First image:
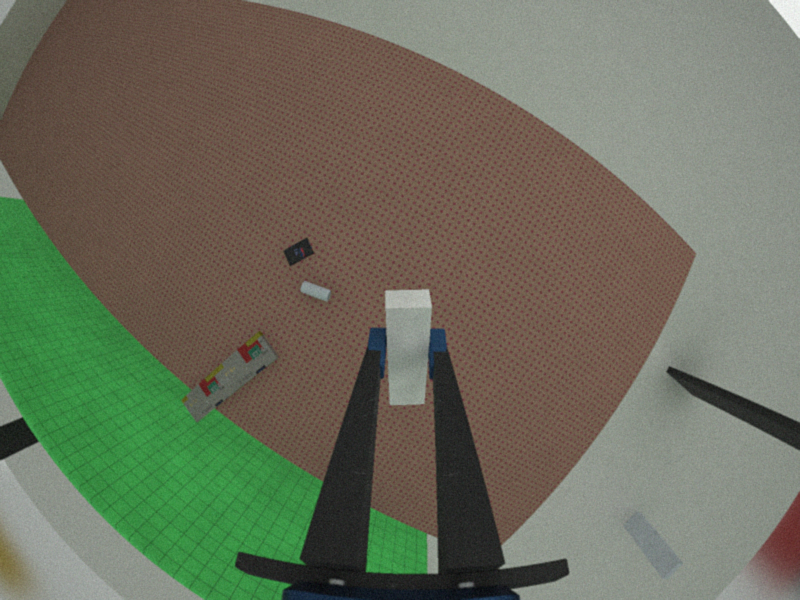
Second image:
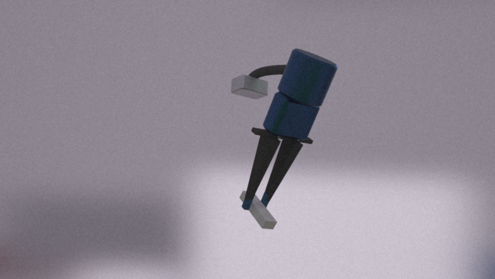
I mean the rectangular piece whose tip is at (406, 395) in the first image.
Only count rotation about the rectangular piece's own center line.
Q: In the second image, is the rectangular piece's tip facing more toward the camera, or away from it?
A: Toward
